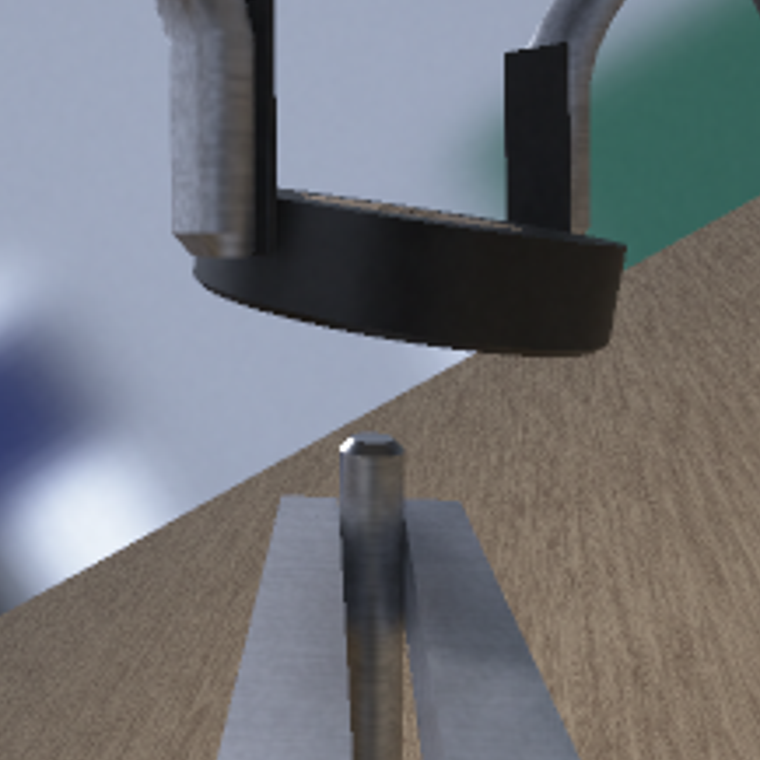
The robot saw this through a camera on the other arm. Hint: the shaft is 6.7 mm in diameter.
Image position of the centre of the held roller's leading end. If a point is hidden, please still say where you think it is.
(393, 308)
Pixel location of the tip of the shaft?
(372, 437)
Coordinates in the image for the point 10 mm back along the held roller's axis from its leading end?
(408, 211)
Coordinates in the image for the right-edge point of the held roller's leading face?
(602, 343)
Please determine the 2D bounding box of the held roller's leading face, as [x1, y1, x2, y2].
[191, 271, 606, 359]
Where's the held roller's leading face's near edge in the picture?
(394, 342)
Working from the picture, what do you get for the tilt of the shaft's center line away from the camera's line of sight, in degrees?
77°
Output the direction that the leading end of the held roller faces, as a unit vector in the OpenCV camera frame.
[-0.14, 0.99, 0.08]
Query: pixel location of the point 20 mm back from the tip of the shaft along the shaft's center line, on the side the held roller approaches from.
(373, 243)
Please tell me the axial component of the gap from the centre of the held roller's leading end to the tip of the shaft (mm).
13.4 mm
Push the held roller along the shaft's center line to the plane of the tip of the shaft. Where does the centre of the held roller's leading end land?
(391, 439)
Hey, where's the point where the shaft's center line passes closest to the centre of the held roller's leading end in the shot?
(373, 307)
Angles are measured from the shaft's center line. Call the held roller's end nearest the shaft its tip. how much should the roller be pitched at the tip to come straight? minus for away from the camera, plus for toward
+2°
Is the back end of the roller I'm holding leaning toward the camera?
Yes.
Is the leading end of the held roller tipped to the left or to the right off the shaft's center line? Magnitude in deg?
left, 8°
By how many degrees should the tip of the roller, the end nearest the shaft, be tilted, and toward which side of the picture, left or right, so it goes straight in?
8° to the right
